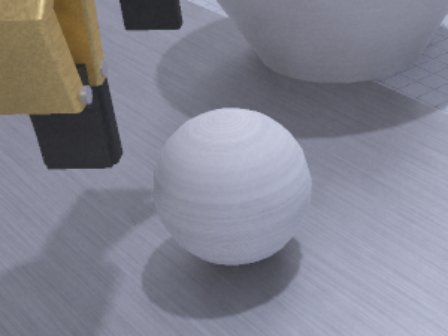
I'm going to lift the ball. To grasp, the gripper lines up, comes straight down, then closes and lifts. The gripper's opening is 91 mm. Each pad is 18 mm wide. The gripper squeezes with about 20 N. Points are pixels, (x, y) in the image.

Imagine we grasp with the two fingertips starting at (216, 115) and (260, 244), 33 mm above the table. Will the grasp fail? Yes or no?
No
